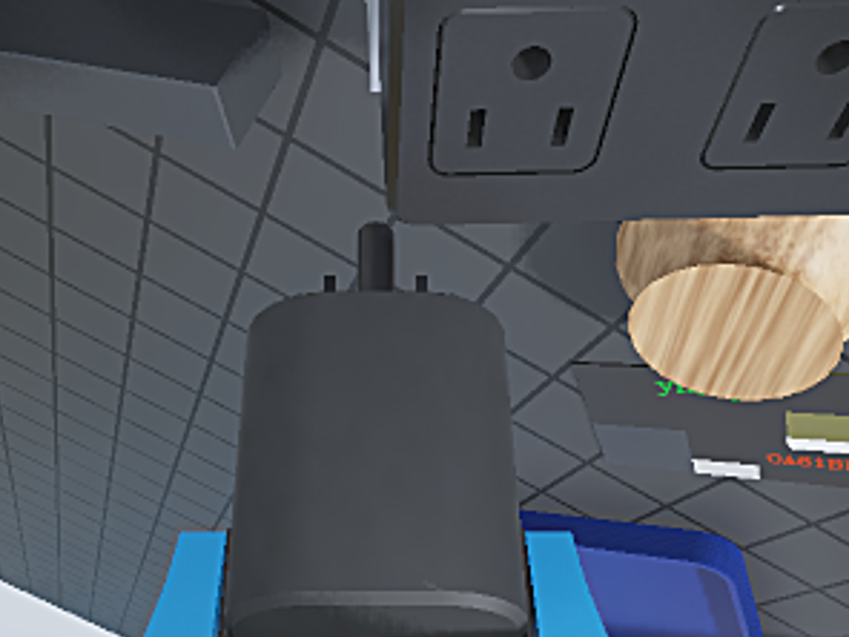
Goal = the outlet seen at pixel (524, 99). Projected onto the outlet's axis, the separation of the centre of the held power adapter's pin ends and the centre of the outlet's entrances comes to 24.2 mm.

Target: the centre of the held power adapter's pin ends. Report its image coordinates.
[375, 263]

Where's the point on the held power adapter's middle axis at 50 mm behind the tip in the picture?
[375, 610]

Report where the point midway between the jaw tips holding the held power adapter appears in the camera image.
[375, 547]

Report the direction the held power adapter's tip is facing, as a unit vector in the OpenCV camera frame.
[0.00, -0.89, 0.46]

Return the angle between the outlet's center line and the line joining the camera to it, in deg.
42 degrees

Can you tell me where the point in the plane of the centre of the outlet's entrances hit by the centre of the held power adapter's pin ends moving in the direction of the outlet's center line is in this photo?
[369, 132]

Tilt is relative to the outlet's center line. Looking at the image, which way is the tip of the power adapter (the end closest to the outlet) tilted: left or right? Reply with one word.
right

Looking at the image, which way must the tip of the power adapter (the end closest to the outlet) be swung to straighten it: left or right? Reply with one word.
left

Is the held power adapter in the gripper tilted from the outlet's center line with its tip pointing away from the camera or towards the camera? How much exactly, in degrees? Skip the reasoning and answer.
away, 3 degrees

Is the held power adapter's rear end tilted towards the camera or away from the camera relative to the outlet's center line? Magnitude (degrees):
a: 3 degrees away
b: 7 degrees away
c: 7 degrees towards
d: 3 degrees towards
d

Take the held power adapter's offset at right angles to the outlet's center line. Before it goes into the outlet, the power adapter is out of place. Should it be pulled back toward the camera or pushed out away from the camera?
Pulled back
